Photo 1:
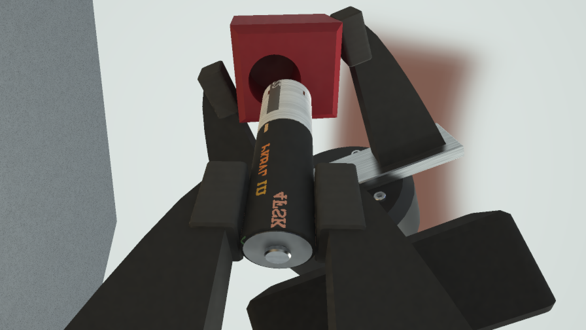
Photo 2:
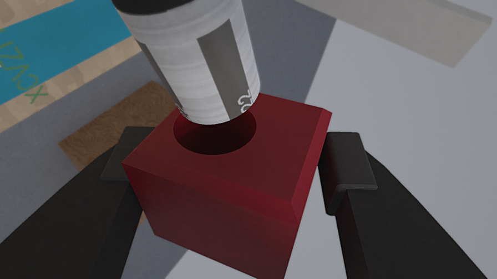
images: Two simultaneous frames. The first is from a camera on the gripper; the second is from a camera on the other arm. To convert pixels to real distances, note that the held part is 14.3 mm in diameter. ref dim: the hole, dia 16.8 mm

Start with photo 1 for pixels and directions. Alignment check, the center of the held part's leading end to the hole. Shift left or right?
Left
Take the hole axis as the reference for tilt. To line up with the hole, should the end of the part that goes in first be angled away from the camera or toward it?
away
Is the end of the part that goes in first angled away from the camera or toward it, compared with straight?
toward
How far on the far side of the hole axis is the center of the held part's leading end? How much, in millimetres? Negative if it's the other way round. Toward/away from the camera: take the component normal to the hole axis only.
+3.3
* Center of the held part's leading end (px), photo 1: (287, 100)
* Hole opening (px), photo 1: (275, 81)
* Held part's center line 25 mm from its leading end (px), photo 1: (283, 158)
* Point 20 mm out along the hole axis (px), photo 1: (280, 102)
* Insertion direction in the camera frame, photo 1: [-0.12, -0.49, 0.86]
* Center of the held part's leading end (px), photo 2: (218, 92)
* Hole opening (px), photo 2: (215, 124)
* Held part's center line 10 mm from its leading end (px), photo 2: (197, 41)
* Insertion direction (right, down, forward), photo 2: [-0.02, 0.72, 0.69]
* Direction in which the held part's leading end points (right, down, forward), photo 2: [0.20, 0.57, 0.80]
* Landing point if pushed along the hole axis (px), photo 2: (221, 136)
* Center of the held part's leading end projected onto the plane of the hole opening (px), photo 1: (283, 89)
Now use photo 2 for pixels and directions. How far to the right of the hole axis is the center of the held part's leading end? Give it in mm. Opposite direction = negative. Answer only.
+1.1
